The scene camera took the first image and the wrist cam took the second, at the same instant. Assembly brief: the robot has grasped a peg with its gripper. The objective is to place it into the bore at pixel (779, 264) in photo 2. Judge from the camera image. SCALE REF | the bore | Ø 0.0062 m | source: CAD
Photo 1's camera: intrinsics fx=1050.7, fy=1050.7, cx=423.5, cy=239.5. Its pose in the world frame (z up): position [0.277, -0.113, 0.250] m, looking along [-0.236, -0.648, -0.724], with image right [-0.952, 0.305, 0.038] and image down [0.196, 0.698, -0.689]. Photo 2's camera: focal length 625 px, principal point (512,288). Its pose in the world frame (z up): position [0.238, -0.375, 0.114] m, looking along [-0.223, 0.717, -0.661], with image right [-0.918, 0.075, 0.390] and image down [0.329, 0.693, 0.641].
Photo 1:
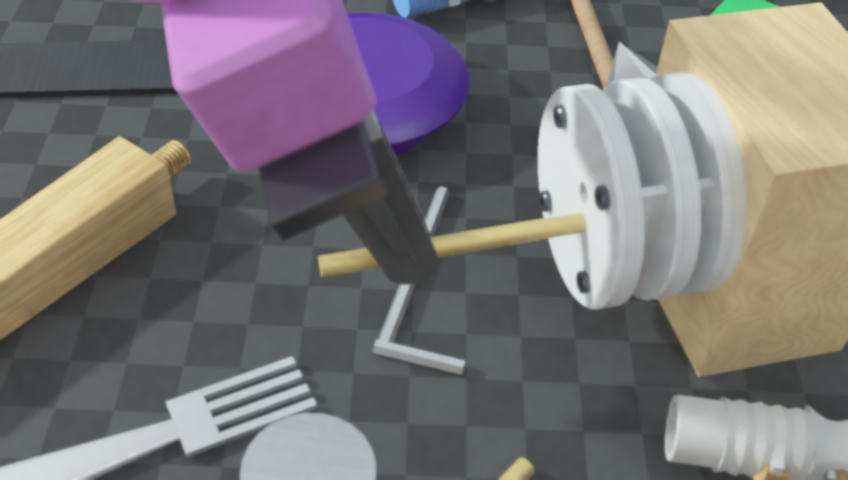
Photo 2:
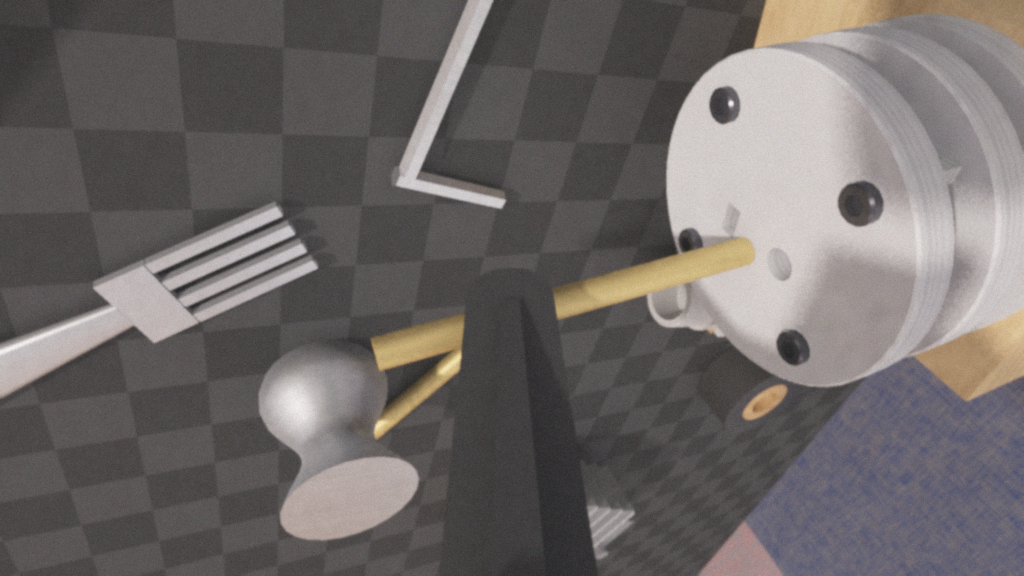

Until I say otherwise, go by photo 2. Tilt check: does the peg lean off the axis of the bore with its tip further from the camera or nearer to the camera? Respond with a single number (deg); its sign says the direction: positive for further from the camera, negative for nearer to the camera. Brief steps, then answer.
If it were straight, the peg would be seen about 54° from end-on
It's seen about 55° from end-on
Its rear end leans 55 - 54 = 1° further from the camera, so its tip points nearer to the camera
Final answer: -1
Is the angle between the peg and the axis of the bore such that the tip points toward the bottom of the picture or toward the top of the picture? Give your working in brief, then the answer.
Tip at (745,251)
50 mm back along its center line: (502,318)
If it were straight, that would be at (506,328)
The difference has a component of 10.2 px toward the top of the picture
At about 5.81 px/mm, that's 10.2 / 5.81 = 1.8 mm
Its rear end leans asin(1.8 / 50) = 2° that way, so its tip points toward the bottom of the picture
Final answer: down
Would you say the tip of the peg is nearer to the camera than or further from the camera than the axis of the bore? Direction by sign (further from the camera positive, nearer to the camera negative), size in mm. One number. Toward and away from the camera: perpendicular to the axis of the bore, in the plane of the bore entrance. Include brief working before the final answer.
Photo 2: tip at (745,251), bore at (779,264)
Photo 1: tip at (582,222), bore at (583,193)
Let g be the gap along the axis, d the offset away from photo 2's camera, and s the offset downward in photo 2
s ≈ -4.4 mm
In photo 2 it looks 4.8 mm out along the axis: 0.78 g + 0.62 d + 0.01 s = 4.8
In photo 1 it looks 7.9 mm across the axis (down is positive): 1.0 d - 0.09 s = 7.9
Solving: g = 0.2 mm, d = 7.5 mm
Final answer: 7.5
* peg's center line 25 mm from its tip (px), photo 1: (493,237)
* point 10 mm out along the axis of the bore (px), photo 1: (548,198)
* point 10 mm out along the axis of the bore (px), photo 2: (733,279)
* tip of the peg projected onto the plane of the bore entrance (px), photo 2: (746,250)
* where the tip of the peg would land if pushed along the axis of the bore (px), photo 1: (583,222)
